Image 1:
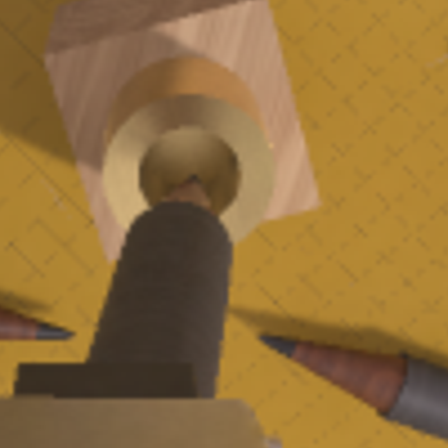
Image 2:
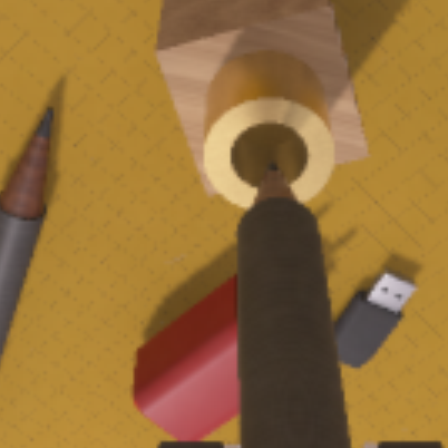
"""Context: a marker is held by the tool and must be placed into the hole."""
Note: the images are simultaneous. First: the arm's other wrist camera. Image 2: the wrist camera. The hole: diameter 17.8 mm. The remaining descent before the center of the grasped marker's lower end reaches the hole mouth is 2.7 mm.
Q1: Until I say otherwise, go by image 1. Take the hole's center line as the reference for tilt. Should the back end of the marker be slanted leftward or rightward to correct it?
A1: It should be slanted rightward.
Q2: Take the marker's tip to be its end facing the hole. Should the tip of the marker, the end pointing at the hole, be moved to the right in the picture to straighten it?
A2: No
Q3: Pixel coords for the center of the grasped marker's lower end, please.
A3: [193, 178]
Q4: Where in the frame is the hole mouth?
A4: [189, 177]
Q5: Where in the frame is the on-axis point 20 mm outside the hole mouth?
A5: [193, 216]
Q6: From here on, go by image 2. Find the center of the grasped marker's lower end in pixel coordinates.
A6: [272, 164]
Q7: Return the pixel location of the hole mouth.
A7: [269, 156]
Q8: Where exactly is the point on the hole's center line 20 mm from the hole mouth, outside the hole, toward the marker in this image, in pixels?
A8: [272, 202]
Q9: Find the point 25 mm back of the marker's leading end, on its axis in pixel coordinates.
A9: [276, 213]
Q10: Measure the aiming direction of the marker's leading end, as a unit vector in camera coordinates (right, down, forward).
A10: [-0.01, -0.63, 0.78]
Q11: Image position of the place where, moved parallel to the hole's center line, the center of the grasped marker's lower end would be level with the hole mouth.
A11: [271, 159]
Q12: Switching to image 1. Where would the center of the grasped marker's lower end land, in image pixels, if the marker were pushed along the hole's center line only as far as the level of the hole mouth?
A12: [193, 173]
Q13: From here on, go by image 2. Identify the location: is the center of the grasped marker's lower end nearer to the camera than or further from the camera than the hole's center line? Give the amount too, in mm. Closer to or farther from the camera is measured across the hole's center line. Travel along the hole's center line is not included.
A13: 0.7 mm further
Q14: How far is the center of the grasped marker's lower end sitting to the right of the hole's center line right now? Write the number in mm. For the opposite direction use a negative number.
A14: 0.5
